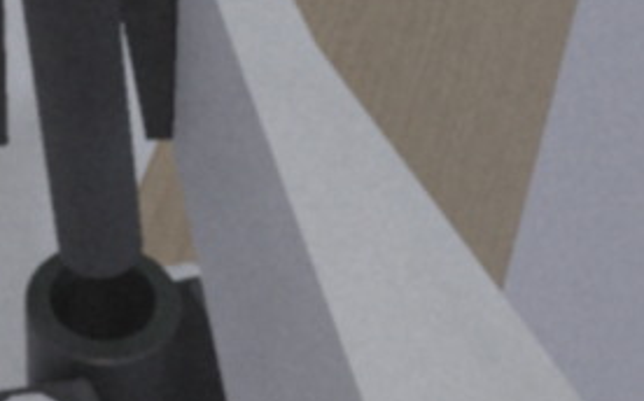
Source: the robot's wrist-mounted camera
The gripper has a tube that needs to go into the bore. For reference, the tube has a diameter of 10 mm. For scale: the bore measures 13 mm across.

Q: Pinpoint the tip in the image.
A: (100, 242)

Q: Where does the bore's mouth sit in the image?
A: (102, 297)

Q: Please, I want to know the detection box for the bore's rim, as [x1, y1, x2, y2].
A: [48, 257, 156, 340]

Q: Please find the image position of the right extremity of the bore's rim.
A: (156, 299)

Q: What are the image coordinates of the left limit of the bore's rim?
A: (48, 294)

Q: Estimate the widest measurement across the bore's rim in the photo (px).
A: 108 px

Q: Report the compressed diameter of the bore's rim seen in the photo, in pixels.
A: 84 px

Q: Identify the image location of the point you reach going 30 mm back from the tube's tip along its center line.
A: (74, 39)

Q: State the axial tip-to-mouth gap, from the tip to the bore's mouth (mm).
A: 10.1 mm

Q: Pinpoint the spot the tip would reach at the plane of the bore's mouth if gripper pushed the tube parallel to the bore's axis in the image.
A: (99, 308)

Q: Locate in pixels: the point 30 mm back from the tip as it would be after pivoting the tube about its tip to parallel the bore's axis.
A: (102, 24)

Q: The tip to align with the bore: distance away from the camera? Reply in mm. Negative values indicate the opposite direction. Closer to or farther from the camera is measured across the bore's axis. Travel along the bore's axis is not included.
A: 1.6

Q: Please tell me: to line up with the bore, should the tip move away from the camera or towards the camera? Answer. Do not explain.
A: away

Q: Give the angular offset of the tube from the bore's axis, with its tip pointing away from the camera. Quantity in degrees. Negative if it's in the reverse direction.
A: 5

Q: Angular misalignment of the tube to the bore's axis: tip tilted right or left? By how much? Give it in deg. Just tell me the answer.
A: right, 5°

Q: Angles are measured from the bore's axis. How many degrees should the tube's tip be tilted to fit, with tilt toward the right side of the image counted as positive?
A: -5°

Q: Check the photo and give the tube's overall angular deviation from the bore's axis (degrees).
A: 7°
